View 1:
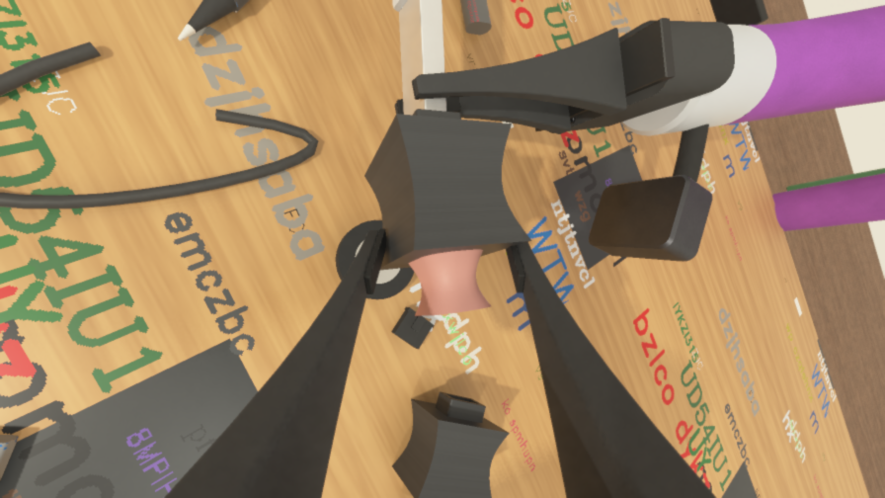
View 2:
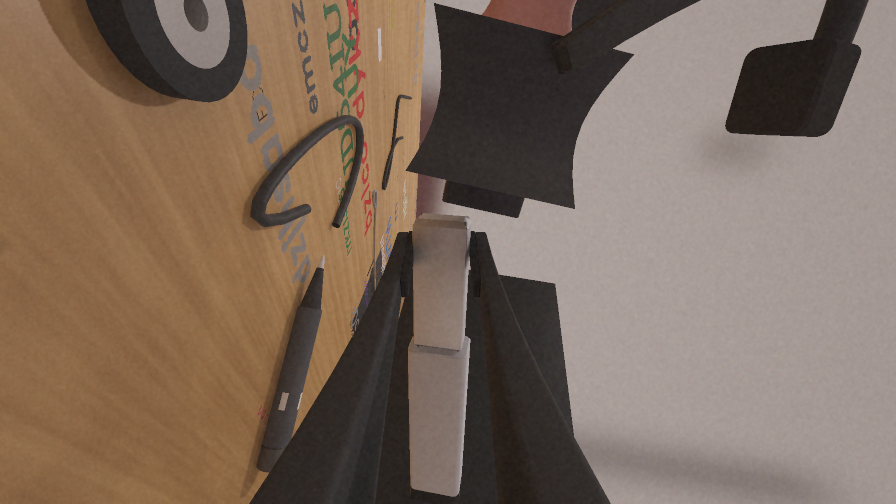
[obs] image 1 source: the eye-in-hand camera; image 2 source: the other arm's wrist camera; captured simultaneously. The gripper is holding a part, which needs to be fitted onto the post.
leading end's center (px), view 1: (426, 128)
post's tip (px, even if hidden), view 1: (425, 127)
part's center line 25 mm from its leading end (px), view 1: (434, 188)
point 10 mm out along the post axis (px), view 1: (426, 150)
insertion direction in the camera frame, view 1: [-0.05, -1.00, -0.04]
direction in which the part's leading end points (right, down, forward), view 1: [-0.14, -0.98, 0.13]
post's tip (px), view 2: (442, 217)
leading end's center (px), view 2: (479, 203)
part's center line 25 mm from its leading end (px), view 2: (497, 132)
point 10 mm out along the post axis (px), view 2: (443, 189)
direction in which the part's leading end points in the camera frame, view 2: [-0.22, 0.89, 0.40]
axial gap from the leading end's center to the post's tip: 4.4 mm
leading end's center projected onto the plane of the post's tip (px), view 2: (478, 214)
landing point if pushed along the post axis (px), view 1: (425, 117)

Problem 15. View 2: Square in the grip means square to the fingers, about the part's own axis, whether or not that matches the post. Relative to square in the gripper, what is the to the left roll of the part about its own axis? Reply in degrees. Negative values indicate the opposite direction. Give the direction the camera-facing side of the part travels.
+24.7

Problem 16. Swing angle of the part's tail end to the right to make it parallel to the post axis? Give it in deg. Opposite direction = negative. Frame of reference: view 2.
-10.8

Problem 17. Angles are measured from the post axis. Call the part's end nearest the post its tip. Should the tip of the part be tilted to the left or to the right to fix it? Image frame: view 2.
The tip should be tilted to the right.

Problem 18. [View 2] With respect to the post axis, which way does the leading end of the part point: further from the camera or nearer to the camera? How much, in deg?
0.7 degrees further

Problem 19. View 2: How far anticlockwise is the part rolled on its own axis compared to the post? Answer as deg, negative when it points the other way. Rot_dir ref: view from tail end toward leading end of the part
+8.2

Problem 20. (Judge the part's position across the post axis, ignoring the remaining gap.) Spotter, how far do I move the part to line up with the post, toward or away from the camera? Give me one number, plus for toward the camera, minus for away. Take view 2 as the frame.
+5.0 mm

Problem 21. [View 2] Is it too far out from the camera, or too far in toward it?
Too far out from the camera, 5.0 mm.

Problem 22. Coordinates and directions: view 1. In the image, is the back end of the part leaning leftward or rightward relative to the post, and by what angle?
Rightward, 4.9°

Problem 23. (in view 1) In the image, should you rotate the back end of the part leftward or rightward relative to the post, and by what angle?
Leftward, 4.9°
